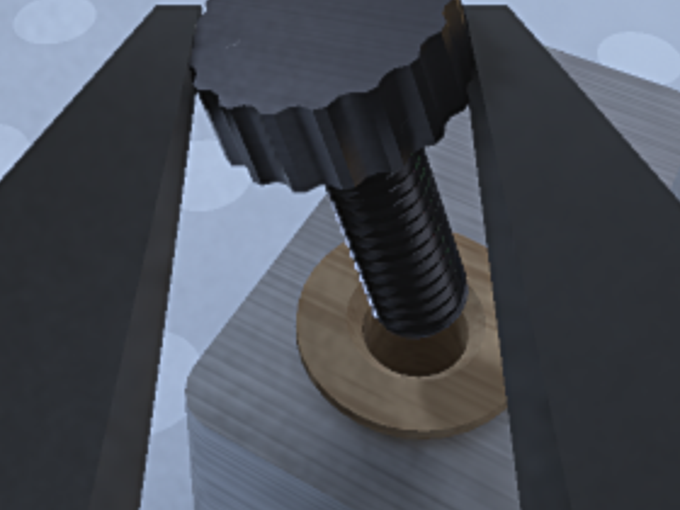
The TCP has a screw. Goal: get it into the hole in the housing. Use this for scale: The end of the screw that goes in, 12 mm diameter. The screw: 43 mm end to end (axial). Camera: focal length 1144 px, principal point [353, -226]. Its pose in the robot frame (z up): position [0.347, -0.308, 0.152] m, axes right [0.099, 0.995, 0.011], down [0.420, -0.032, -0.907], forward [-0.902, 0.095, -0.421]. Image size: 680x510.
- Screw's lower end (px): [421, 296]
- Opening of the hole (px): [416, 317]
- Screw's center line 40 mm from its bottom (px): [326, 34]
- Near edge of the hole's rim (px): [413, 365]
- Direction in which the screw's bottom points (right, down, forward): [0.27, 0.87, 0.42]
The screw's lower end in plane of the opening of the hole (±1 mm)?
No
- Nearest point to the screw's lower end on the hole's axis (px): [418, 268]
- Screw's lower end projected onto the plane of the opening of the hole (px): [418, 346]
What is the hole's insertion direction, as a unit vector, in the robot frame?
[0.00, 0.00, -1.00]
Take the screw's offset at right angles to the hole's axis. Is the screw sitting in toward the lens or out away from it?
in
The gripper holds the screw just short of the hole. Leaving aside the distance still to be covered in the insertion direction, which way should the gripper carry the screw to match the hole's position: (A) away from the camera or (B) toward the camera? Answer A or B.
A
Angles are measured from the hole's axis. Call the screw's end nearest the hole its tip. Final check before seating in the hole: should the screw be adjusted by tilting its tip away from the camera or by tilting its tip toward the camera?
It should be adjusted by tilting its tip 2° toward the camera.
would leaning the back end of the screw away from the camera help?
yes
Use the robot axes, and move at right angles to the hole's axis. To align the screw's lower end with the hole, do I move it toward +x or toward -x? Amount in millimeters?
-x, 4.0 mm
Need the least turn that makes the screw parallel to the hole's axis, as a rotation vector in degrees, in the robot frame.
[-16, 1, 0]
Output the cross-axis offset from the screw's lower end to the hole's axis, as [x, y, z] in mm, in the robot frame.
[-4.0, 0.2, 0.0]
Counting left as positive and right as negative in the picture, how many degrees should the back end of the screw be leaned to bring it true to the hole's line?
-16°
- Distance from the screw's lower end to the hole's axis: 4.0 mm
